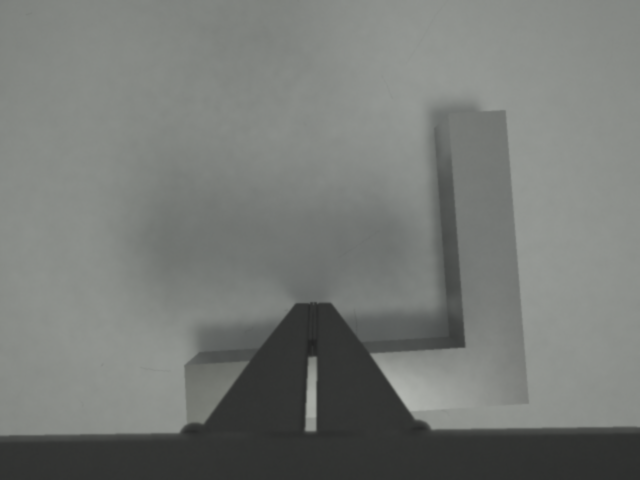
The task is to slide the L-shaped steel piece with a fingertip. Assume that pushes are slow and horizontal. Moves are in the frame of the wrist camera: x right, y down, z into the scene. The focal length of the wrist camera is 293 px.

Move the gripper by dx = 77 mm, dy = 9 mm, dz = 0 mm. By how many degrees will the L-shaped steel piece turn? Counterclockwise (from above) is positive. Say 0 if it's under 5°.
0

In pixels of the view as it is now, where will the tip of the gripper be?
[519, 332]
